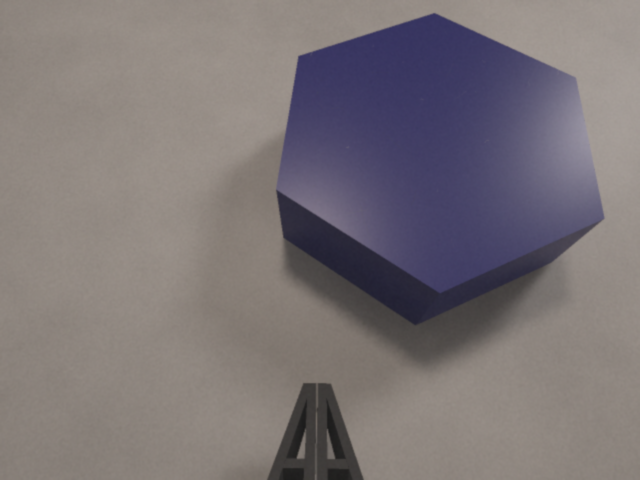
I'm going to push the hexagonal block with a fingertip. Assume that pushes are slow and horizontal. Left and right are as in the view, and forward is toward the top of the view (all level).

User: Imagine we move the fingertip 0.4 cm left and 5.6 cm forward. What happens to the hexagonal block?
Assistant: It slides, and turns clockwise by about 20° (seen from above).
